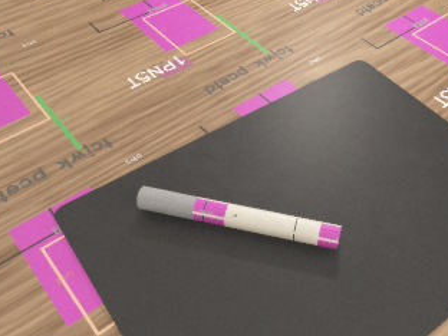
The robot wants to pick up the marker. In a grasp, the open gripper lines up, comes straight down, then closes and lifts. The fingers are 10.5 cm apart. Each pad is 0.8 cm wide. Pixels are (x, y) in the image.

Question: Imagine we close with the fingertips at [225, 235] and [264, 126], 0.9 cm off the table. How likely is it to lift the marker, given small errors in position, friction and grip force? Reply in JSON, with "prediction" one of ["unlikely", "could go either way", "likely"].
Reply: {"prediction": "could go either way"}
